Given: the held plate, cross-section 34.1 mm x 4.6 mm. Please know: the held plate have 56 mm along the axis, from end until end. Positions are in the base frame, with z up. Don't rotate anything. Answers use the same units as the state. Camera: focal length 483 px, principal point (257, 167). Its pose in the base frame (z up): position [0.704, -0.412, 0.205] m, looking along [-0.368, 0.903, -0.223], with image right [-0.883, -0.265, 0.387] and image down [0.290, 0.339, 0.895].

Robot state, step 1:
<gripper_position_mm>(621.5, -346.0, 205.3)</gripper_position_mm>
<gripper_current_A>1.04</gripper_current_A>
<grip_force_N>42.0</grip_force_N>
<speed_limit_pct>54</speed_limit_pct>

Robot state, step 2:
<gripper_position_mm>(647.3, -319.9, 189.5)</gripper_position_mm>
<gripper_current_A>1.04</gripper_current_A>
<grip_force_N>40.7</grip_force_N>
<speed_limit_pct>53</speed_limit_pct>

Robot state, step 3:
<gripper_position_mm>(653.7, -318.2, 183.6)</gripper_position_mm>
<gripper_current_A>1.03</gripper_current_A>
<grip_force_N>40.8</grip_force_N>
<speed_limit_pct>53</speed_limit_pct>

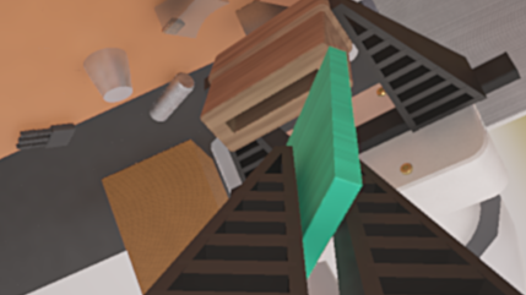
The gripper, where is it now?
(653.7, -318.2, 183.6)
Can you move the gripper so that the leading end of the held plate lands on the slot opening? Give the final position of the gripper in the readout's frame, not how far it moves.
(656.7, -303.0, 174.1)
